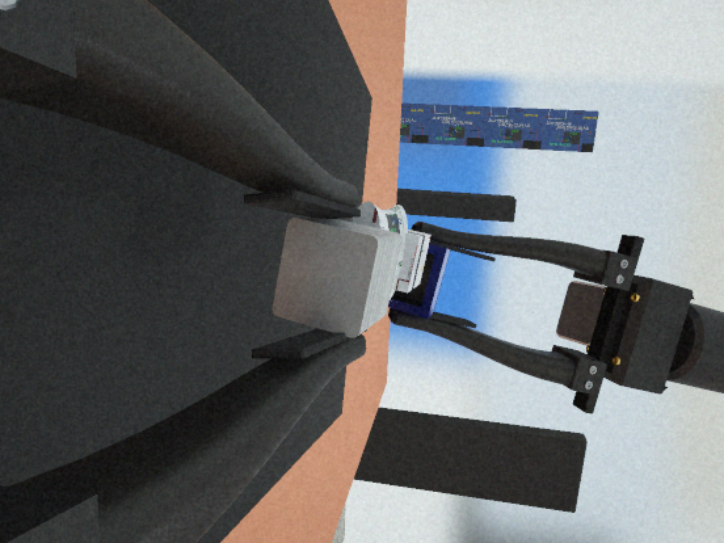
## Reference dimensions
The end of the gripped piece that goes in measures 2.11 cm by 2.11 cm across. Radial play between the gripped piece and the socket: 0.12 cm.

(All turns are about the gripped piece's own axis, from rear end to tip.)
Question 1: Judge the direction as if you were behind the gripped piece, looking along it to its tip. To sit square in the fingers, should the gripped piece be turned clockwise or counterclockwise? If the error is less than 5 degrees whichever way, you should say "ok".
counterclockwise
